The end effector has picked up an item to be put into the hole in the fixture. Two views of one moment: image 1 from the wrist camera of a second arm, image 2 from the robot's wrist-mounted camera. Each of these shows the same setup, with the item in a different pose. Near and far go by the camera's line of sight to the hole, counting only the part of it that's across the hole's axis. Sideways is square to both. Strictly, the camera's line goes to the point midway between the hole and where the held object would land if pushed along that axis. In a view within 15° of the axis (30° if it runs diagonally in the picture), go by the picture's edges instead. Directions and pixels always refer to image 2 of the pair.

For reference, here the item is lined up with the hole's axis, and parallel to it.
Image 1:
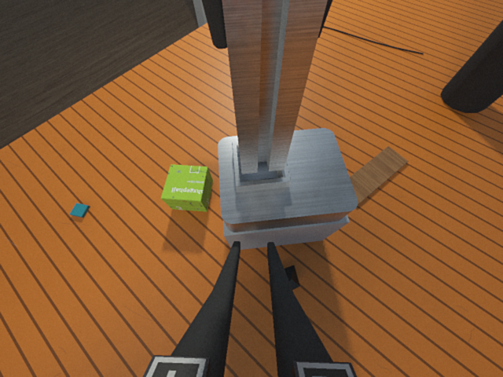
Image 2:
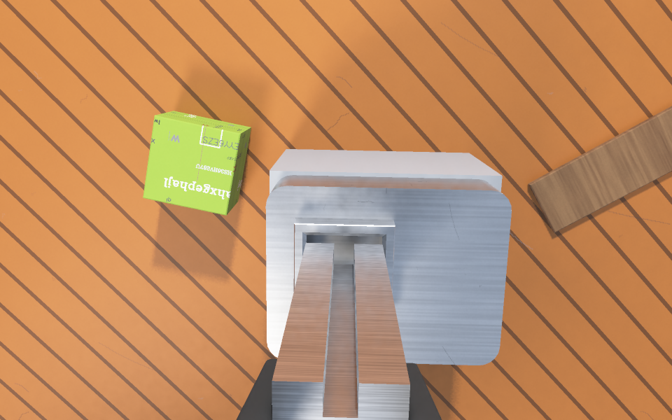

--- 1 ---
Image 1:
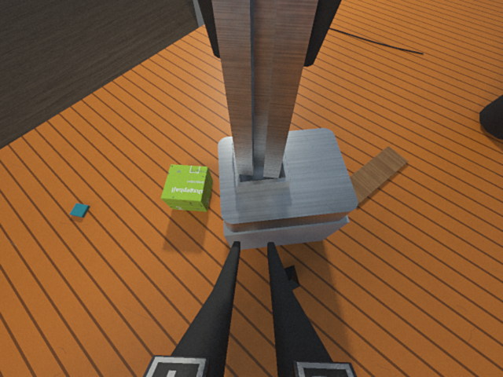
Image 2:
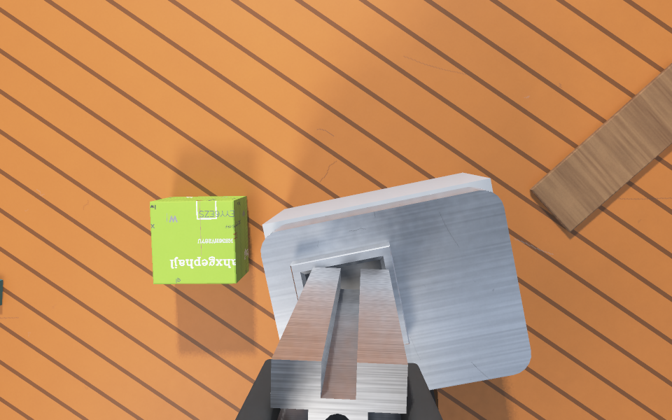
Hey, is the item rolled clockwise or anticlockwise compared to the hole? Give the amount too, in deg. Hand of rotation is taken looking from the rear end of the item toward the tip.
clockwise, 13 degrees
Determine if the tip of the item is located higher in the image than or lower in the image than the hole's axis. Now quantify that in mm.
0 mm
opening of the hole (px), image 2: [350, 304]
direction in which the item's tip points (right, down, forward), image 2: [0.05, -0.09, 0.99]

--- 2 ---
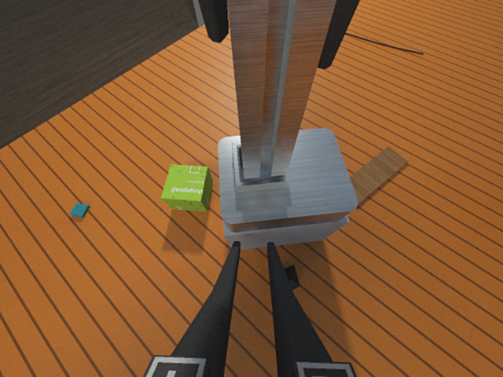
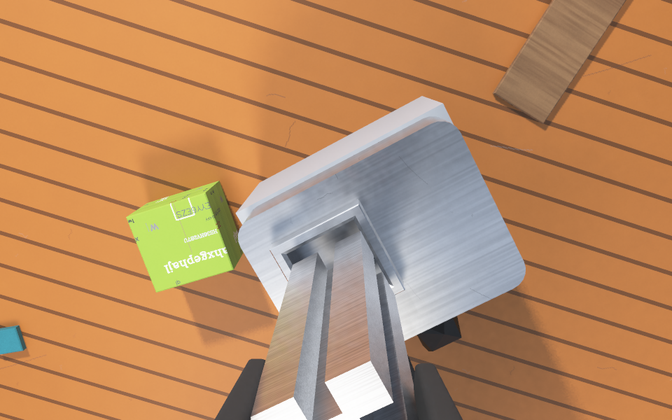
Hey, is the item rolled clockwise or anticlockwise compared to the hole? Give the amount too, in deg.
0 degrees
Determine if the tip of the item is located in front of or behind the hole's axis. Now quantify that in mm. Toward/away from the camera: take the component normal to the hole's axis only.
behind, 2 mm
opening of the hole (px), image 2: [337, 270]
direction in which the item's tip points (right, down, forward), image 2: [0.02, -0.22, 0.97]

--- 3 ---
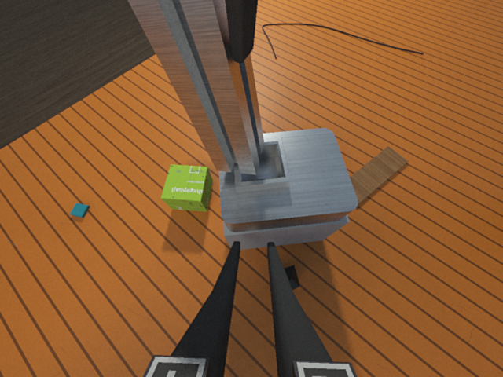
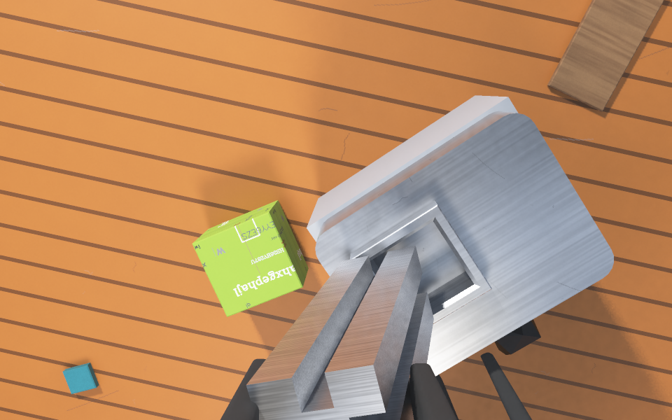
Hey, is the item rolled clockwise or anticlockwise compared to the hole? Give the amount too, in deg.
clockwise, 19 degrees
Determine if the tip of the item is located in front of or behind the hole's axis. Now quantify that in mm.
behind, 2 mm
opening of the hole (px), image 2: [421, 274]
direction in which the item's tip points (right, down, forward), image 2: [0.22, -0.18, 0.96]

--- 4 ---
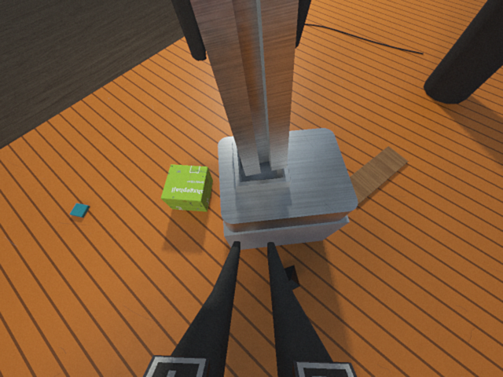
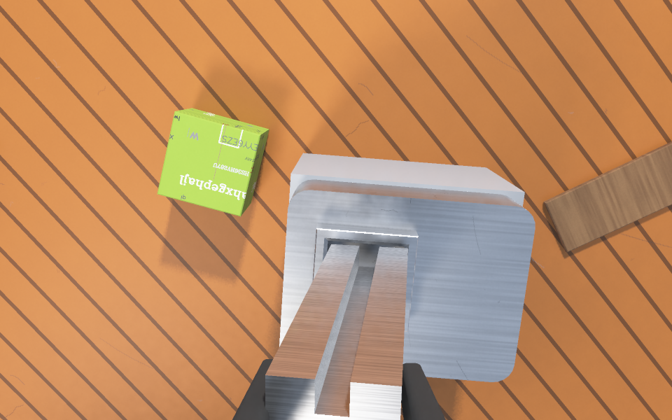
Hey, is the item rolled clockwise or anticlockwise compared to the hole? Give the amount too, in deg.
anticlockwise, 3 degrees
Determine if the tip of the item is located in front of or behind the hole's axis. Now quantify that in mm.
in front, 1 mm
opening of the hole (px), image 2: [363, 281]
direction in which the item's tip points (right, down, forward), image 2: [0.13, -0.21, 0.97]

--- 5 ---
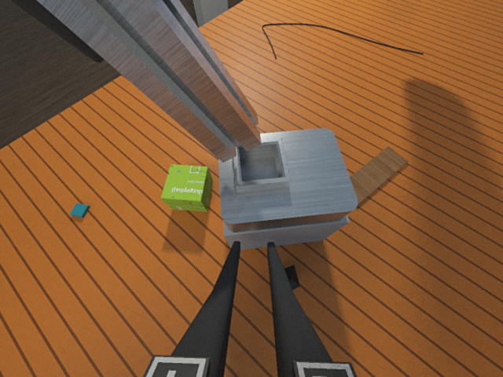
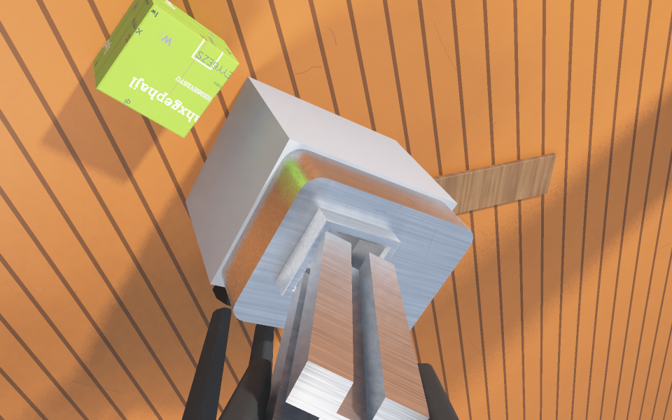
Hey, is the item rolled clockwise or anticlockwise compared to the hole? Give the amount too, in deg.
anticlockwise, 1 degree
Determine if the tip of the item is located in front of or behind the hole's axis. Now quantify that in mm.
in front, 15 mm
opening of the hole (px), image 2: [342, 269]
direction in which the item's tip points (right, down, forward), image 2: [0.02, -0.22, 0.97]
